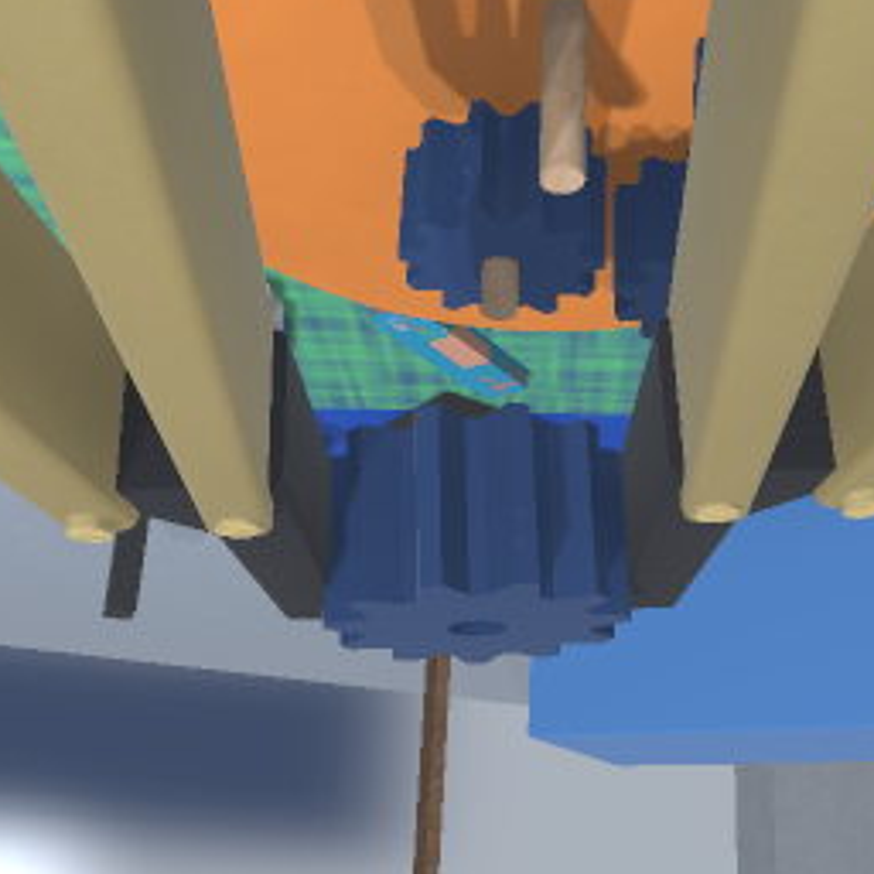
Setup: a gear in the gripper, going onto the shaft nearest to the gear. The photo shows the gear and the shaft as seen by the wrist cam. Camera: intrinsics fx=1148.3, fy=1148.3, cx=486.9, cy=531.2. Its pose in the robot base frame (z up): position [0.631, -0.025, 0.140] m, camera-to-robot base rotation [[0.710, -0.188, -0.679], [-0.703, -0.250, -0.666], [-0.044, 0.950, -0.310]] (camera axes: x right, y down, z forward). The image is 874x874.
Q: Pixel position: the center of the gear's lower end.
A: [472, 465]
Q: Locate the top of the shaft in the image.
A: [561, 179]
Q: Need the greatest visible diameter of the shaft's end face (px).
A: 46 px
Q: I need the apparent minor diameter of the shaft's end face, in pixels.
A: 28 px
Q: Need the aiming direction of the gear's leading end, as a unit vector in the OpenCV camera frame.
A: [-0.03, -0.94, 0.34]
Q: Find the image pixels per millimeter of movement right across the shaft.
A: 6.4
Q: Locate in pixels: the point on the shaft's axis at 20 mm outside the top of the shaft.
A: [558, 293]
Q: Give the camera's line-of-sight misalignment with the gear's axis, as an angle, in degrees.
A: 67°
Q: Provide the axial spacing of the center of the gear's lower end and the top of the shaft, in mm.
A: 50.1 mm
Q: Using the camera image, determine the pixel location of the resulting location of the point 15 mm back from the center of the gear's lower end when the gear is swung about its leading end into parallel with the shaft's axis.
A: [467, 570]
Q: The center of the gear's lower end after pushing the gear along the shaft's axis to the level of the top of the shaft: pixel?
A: [488, 157]
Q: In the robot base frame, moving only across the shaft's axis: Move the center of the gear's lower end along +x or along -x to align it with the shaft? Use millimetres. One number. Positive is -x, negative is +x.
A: -4.6
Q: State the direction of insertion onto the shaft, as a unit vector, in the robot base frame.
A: [0.00, 0.00, -1.00]
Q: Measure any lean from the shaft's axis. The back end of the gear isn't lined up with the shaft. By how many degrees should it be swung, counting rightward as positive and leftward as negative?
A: -4°
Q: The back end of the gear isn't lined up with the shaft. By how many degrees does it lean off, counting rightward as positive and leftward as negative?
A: +4°
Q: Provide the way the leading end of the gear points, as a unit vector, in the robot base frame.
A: [-0.07, 0.03, -1.00]
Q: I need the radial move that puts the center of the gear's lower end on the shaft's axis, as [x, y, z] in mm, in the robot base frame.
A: [4.6, -11.5, 0.0]
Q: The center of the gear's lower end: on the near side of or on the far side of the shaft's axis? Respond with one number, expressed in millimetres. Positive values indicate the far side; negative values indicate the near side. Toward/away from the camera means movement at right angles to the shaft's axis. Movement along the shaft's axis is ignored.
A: -5.1
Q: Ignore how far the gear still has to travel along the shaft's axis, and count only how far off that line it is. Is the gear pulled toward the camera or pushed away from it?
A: pulled
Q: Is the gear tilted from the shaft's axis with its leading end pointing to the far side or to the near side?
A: far side
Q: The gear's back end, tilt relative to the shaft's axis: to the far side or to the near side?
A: near side
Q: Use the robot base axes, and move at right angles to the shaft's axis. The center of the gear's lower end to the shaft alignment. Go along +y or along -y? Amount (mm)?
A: -y, 11.5 mm
